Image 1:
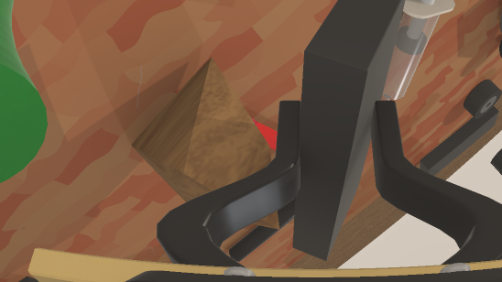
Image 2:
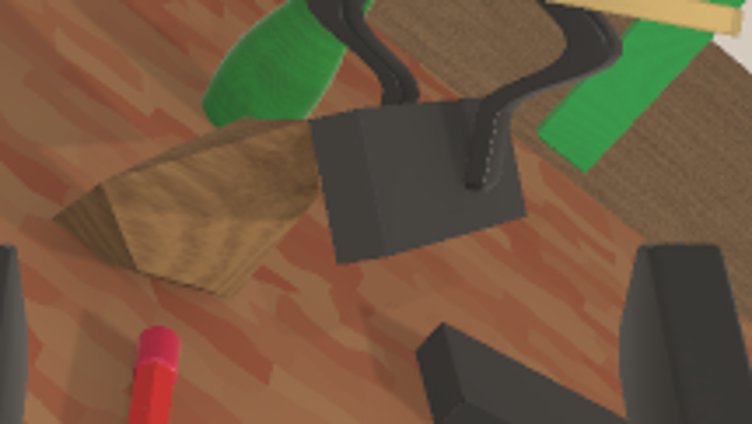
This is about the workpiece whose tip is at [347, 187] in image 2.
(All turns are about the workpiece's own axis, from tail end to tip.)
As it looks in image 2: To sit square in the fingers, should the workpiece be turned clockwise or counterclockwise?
clockwise
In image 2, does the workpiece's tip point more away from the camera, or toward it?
toward
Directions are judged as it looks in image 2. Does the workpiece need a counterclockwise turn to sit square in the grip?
no
